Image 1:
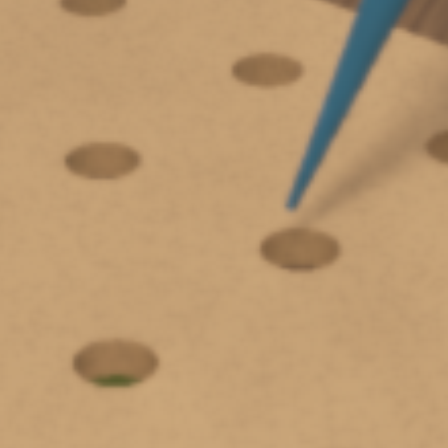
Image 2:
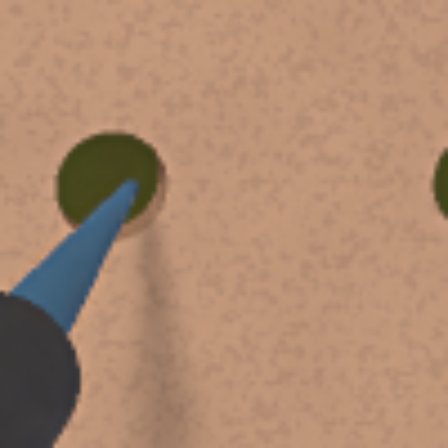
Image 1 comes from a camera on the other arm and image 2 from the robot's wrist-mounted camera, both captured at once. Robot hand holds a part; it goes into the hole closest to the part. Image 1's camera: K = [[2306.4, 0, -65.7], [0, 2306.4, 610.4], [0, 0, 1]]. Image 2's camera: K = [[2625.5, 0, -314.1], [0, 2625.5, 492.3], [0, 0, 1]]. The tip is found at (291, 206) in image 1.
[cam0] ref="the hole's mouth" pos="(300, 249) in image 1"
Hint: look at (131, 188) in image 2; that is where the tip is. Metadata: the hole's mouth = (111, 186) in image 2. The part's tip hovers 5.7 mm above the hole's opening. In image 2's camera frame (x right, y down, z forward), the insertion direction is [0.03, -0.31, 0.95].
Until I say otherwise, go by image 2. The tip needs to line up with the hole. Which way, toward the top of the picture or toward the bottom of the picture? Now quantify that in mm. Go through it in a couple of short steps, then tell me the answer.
Tip at (131, 188), hole at (111, 186)
Gap along the axis ≈ 5.7 mm
Pushed straight in, it lands at (121, 174)
Its miss has a component of 12.4 px toward the top of the picture
Scale that way ≈ 12.02 px/mm
Offset = 12.4 / 12.02 = 1.0 mm
=> down, 1.0 mm

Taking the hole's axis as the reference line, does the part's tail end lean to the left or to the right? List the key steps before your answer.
Tip at (131, 188)
30 mm back along its center line: (48, 300)
If it were straight, that would be at (189, 273)
The difference has a component of 135.9 px to the left
At about 14.38 px/mm, that's 135.9 / 14.38 = 9.5 mm
Its tail end leans asin(9.5 / 30) = 18° that way, so its tip points to the right
=> left

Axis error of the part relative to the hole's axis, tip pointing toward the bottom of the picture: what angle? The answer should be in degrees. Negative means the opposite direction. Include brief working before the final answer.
Tip at (131, 188)
30 mm back along its center line: (48, 300)
If it were straight, that would be at (189, 273)
The difference has a component of 33.5 px toward the bottom of the picture
At about 14.0 px/mm, that's 33.5 / 14.0 = 2.4 mm
Its tail end leans asin(2.4 / 30) = 5° that way, so its tip points toward the top of the picture
=> -5
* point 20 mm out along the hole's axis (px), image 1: (309, 90)
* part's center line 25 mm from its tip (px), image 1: (371, 28)
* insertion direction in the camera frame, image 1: [0.05, 0.76, 0.65]
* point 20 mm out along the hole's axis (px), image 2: (145, 239)
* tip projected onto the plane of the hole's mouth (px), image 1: (288, 250)

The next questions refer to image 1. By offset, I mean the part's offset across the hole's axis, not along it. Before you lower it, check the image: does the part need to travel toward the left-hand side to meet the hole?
No

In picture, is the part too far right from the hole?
No
